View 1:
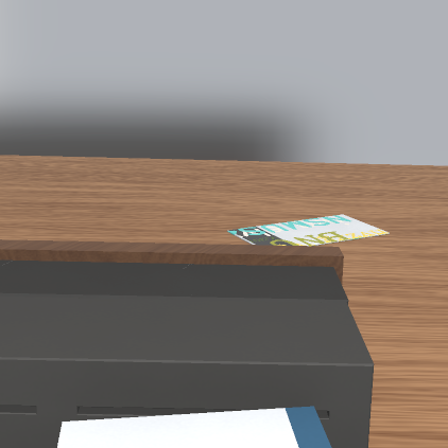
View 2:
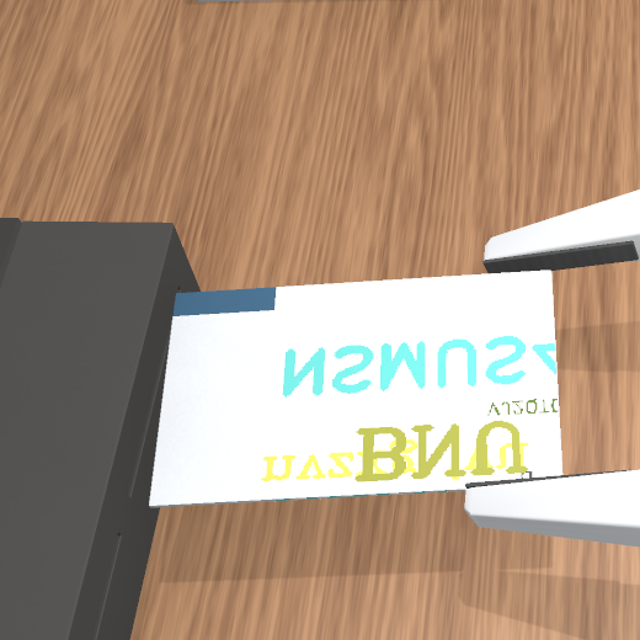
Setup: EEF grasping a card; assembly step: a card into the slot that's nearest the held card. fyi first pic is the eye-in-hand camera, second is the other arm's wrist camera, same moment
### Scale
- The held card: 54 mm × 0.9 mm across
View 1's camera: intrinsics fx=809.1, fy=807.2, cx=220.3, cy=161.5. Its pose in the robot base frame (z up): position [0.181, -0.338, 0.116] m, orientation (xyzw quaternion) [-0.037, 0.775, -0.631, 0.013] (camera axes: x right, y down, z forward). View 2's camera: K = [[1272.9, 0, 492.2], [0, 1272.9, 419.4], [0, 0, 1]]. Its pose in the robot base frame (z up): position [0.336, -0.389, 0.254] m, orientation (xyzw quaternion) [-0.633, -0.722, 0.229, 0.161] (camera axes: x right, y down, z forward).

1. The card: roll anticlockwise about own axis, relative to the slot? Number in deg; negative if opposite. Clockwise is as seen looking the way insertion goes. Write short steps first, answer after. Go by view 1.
Across its tip, its midline runs from [69, 422] to [307, 408]
Matched to the slot, that would run from [68, 418] to [307, 412]
So it's rolled about 2° anticlockwise
=> 2
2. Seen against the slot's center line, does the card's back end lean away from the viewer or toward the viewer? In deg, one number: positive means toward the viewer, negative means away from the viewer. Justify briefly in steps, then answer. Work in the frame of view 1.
Tip at [189, 415]
10 mm back along its center line: [192, 439]
If it were straight, that would be at [188, 440]
The difference has a component of 0.9 px toward the viewer
At about 4.47 px/mm, that's 0.9 / 4.47 = 0.2 mm
Its back end leans asin(0.2 / 10) = 1° that way, so its tip points away from the viewer
=> 1
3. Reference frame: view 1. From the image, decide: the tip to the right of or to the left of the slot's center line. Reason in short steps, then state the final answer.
Tip at [189, 415], slot at [203, 412]
Gap along the axis ≈ 2.3 mm
Pushed straight in, it lands at [190, 409]
Its miss has a component of 13.5 px to the left
Scale that way ≈ 4.6 px/mm
Offset = 13.5 / 4.6 = 2.9 mm
=> Left
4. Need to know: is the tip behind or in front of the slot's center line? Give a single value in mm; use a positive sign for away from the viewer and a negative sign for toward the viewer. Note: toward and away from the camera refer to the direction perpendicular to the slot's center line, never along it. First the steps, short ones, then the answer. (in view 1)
View 1: tip at [189, 415], slot at [203, 412]
View 2: tip at [162, 395], slot at [156, 385]
Let g be the gap along the axis, d the offset away from view 1's camera, and s the offset to the right in view 1
s ≈ -2.9 mm
In view 1 it looks 0.5 mm out along the axis: 0.49 g + 0.87 d + 0.01 s = 0.5
In view 2 it looks 1.5 mm out along the axis: 0.94 g + 0.28 d + 0.19 s = 1.5
Solving: g = 2.4 mm, d = -0.7 mm
=> -0.7
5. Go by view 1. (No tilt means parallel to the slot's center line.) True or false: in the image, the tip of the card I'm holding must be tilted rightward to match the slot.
True
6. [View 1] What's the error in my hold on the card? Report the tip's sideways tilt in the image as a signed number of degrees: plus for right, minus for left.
-5°
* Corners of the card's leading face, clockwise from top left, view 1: [69, 420], [307, 406], [307, 409], [69, 424]
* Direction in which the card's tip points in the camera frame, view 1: [-0.09, -0.19, 0.98]
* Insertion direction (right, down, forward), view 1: [-0.01, -0.20, 0.98]
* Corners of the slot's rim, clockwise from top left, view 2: [178, 287], [180, 291], [131, 494], [128, 490]
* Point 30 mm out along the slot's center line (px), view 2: [290, 388]
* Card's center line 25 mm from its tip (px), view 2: [276, 388]
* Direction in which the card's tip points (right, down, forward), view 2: [-1.00, 0.06, 0.05]
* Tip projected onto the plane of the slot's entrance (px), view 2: [152, 395]
